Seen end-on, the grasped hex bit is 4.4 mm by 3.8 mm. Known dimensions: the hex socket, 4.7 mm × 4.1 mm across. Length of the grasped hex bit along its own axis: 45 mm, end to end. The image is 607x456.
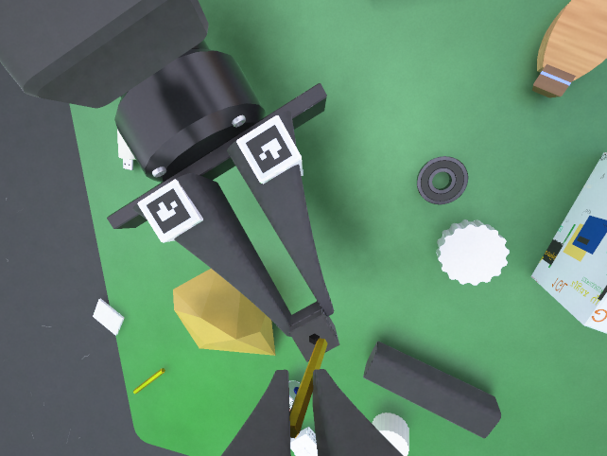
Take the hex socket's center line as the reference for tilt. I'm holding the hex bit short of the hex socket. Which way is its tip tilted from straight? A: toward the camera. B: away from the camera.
A

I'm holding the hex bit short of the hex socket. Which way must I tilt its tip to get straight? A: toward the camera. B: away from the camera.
B

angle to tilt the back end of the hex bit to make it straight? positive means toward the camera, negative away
+6°

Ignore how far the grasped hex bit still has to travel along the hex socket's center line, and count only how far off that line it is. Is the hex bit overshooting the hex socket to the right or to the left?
right

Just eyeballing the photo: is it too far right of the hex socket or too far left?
It's too far right.

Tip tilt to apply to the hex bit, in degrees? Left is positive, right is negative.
+13°

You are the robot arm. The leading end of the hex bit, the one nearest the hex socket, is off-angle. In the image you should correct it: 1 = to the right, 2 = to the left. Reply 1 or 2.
2

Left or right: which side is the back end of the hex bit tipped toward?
Left
